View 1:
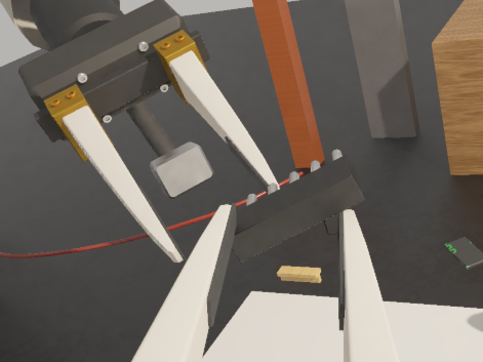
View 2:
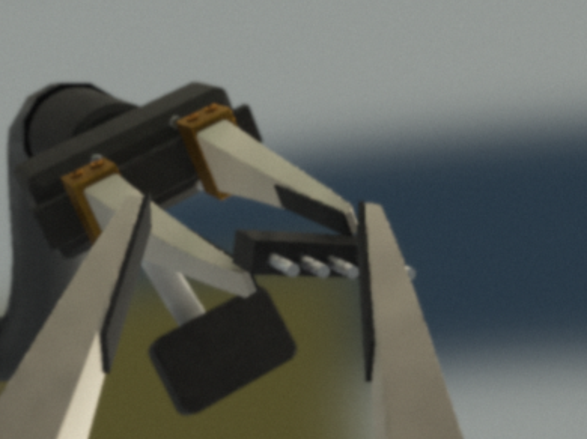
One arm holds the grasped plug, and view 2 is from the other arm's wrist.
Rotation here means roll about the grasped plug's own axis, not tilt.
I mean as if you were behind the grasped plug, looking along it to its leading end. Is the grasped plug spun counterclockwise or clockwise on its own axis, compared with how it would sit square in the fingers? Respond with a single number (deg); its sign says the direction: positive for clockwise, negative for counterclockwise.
-31
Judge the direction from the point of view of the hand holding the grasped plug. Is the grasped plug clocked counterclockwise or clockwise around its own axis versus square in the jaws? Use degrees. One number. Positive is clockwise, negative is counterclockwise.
-31
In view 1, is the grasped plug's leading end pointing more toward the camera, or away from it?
away
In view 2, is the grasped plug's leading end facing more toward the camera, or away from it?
toward
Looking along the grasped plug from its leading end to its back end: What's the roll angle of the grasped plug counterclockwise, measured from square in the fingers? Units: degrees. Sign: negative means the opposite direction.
-31
